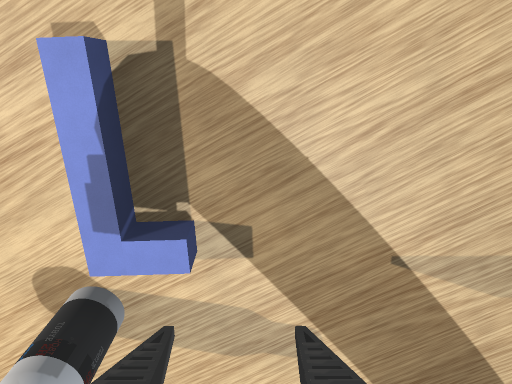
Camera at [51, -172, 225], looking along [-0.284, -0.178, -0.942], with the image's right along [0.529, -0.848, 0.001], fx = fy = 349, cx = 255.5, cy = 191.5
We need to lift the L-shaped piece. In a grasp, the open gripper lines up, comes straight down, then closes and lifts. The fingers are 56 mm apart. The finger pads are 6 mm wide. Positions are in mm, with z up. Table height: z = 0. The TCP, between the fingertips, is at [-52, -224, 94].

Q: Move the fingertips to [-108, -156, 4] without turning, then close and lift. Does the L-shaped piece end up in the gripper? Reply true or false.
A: false

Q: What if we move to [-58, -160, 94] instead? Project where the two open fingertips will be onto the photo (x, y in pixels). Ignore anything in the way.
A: [37, 277] and [166, 276]

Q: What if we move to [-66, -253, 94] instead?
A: [213, 375] and [327, 375]
